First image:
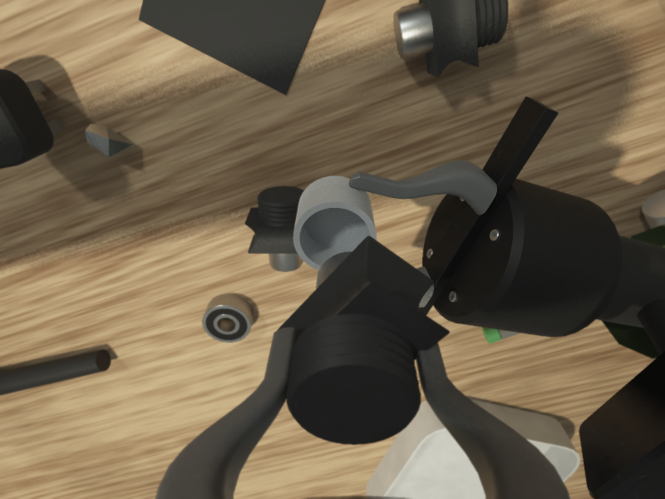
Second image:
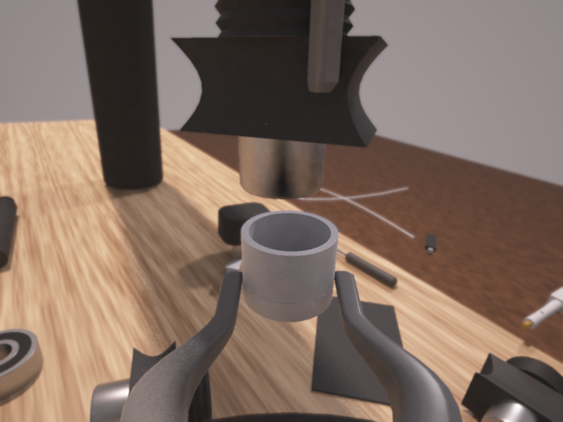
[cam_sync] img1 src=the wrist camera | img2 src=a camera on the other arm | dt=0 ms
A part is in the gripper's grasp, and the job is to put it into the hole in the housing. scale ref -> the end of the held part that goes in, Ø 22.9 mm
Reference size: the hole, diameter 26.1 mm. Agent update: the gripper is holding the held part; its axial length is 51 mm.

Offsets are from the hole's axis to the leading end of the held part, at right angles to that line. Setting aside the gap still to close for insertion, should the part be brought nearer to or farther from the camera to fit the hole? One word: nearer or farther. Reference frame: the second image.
farther
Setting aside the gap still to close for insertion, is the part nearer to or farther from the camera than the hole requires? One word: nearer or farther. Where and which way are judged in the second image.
nearer
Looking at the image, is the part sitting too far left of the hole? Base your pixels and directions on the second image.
Yes
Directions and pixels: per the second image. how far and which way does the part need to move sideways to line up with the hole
2.9 mm right
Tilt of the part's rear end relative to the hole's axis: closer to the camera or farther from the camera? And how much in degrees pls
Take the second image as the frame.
1.3° farther
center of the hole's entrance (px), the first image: (334, 239)
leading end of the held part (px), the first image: (350, 278)
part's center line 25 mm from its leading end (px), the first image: (351, 330)
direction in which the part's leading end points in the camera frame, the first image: [0.03, -0.53, 0.85]
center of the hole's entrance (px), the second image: (289, 230)
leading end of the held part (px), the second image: (281, 185)
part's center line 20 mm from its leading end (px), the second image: (282, 111)
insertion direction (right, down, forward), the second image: [-0.02, 0.91, 0.41]
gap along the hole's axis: 17.4 mm
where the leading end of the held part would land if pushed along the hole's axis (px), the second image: (280, 240)
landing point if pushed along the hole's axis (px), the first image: (349, 250)
